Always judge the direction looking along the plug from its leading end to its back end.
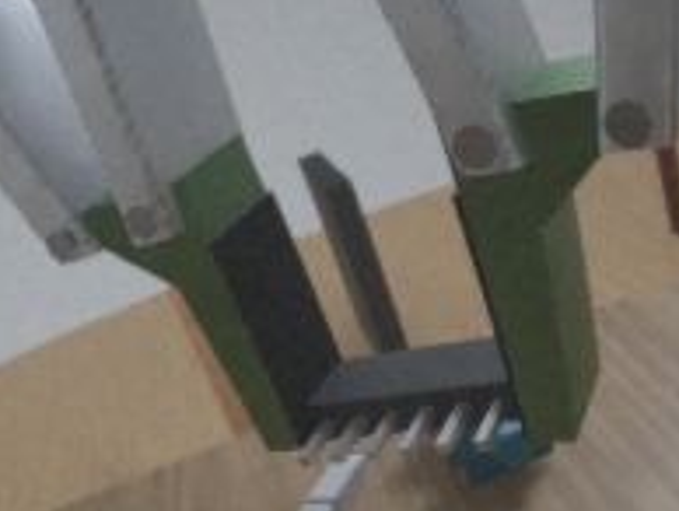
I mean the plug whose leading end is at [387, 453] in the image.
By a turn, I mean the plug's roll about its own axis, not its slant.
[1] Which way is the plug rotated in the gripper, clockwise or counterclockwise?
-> counterclockwise
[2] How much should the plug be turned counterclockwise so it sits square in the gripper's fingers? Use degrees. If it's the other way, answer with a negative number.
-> -4
